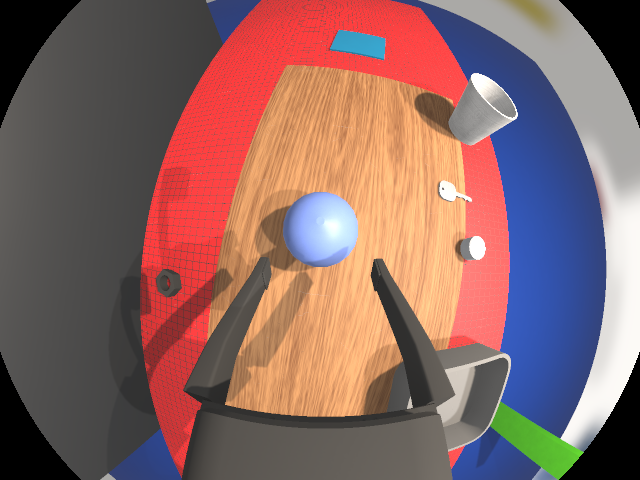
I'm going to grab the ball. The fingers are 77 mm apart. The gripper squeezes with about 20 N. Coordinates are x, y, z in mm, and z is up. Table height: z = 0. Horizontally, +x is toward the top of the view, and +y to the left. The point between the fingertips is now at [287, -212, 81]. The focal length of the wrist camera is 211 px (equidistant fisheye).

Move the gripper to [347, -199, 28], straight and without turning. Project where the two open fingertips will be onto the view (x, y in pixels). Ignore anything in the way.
[272, 209] and [345, 210]

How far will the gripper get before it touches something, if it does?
About 43 mm
